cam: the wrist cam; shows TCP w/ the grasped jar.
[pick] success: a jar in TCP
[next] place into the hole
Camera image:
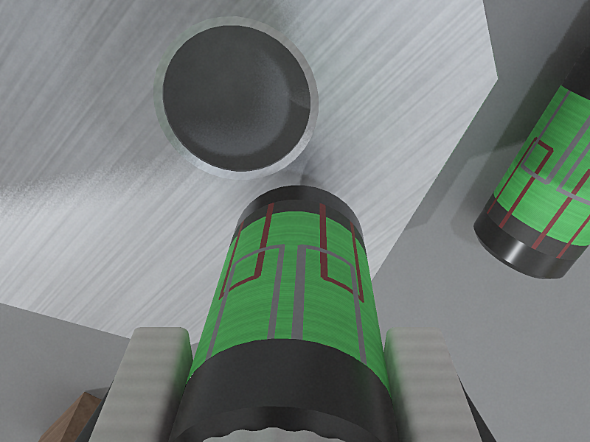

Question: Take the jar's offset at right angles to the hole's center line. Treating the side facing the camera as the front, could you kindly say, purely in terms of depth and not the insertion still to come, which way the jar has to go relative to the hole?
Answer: Toward the front

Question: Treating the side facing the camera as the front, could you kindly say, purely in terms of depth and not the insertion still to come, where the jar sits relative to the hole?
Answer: Behind it

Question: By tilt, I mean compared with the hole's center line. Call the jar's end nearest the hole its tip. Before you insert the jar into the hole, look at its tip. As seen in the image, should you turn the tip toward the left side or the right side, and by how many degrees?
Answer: The left side, 2.3 degrees

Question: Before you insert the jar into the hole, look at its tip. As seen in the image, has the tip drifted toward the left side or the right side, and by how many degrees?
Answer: The right side, 2.3 degrees

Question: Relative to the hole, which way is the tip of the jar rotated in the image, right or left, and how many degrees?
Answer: Right, 2.3 degrees

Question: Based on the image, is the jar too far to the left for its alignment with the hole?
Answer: No

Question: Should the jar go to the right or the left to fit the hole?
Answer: It should go to the left.

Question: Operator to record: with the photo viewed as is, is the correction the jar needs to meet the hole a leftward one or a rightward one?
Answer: Leftward

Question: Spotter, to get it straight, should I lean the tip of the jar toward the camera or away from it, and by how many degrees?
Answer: Toward the camera, 2.1°

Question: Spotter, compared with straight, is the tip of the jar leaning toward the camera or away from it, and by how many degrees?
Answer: Away from the camera, 2.1°
